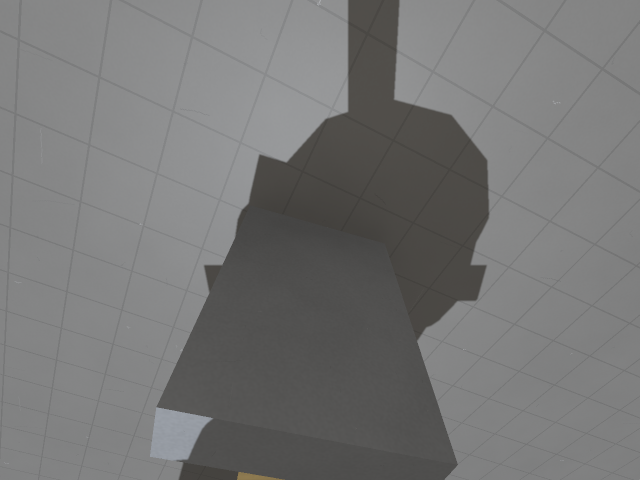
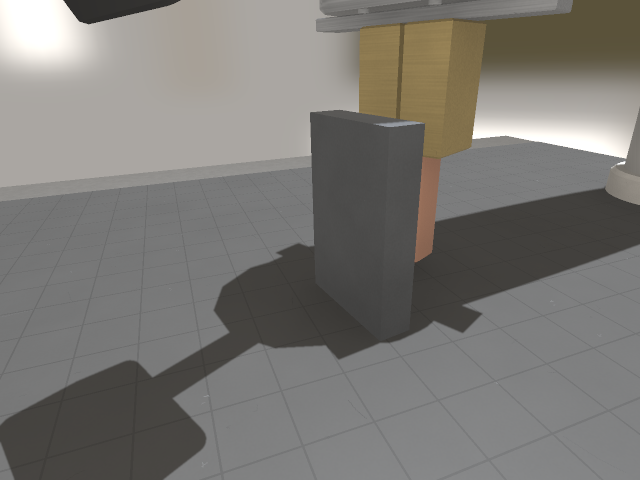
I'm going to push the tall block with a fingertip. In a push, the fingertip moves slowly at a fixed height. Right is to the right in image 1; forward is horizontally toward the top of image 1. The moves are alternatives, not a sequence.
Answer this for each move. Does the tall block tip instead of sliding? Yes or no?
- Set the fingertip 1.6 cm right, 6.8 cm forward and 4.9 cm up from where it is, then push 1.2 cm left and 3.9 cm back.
Yes
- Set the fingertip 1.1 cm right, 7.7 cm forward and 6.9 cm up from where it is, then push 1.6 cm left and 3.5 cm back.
Yes
